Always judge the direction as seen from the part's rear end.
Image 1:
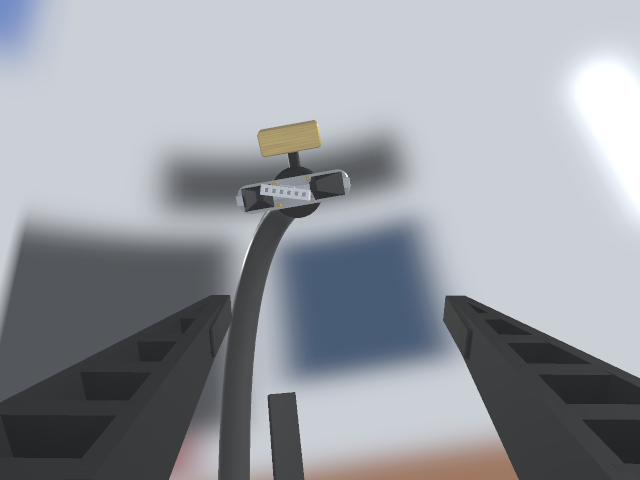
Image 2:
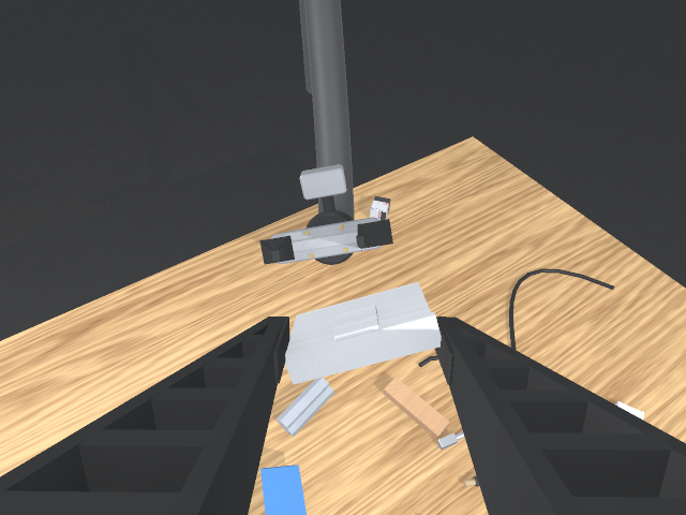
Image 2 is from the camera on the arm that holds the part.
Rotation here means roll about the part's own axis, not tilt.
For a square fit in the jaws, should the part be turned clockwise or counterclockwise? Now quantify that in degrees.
Clockwise, 17 degrees
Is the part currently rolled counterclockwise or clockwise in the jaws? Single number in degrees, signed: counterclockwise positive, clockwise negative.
17
